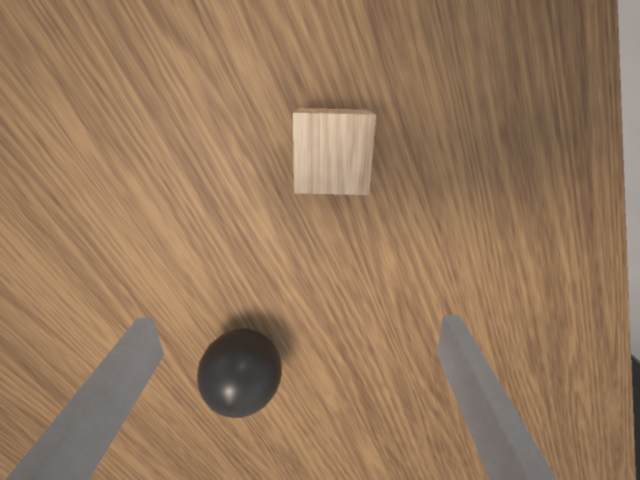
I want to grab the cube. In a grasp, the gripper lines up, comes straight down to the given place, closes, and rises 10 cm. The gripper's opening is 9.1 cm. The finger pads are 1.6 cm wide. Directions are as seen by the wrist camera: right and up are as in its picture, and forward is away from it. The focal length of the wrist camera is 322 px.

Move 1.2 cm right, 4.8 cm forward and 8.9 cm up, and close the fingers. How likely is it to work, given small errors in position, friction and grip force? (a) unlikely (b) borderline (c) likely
c
